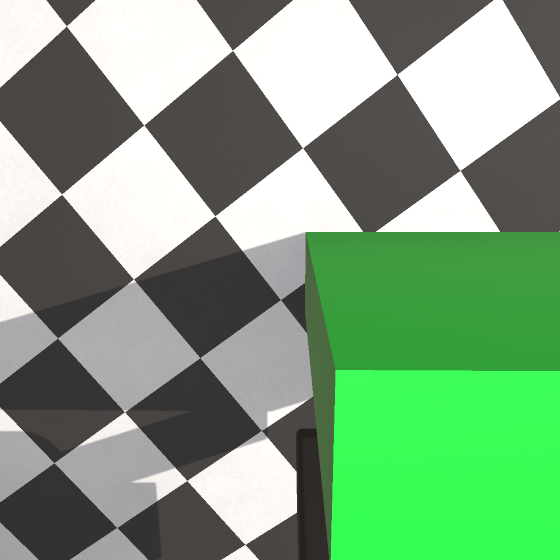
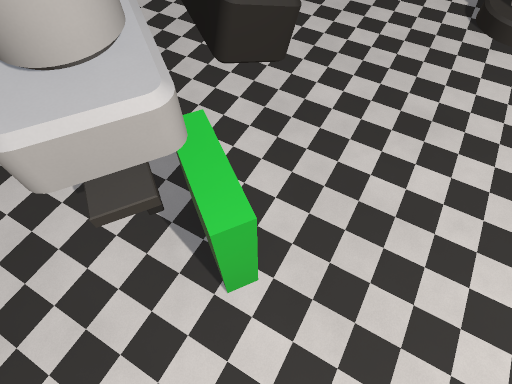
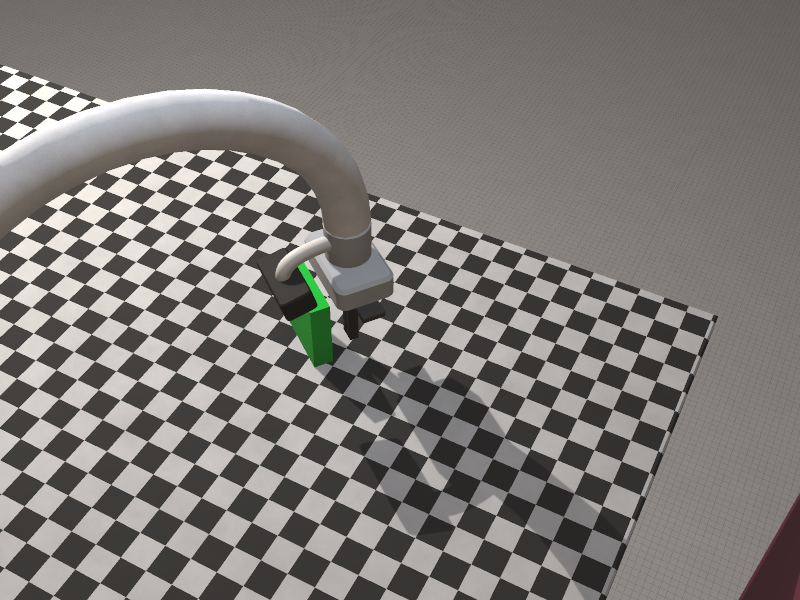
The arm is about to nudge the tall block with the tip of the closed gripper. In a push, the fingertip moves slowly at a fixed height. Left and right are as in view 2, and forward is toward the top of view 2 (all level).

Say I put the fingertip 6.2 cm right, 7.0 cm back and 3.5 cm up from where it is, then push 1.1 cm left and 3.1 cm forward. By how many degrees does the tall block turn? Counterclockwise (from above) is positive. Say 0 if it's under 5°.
0
